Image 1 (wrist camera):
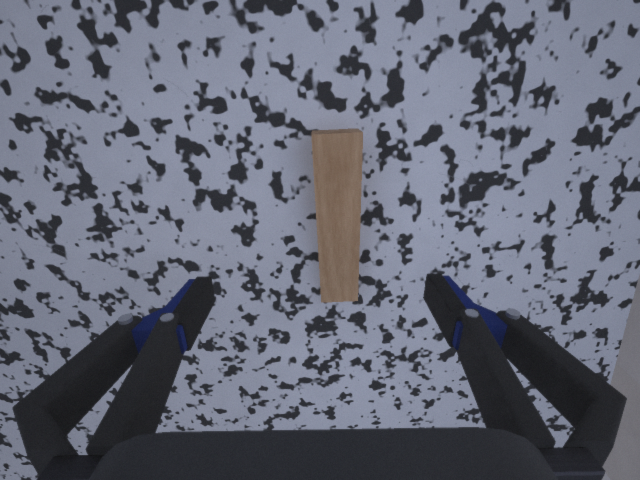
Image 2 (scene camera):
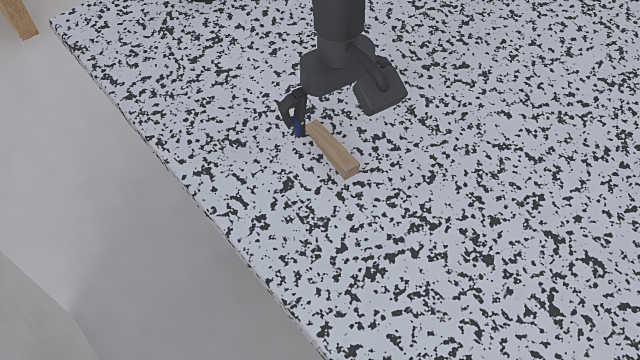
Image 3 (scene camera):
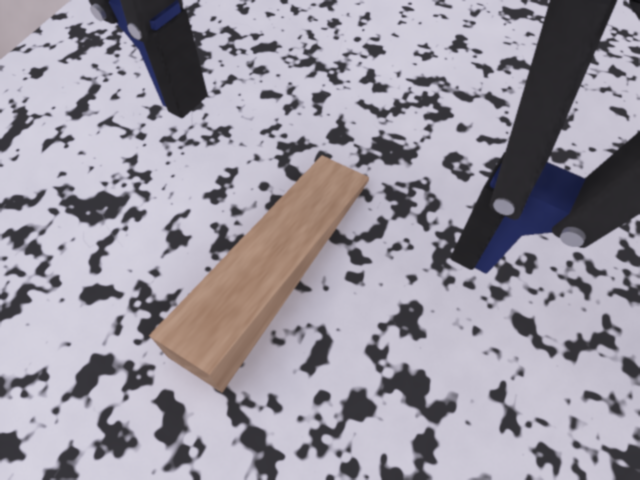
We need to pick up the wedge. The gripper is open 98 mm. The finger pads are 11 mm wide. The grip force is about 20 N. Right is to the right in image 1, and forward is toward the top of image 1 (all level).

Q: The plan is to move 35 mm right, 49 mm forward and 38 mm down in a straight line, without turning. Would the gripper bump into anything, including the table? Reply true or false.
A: false
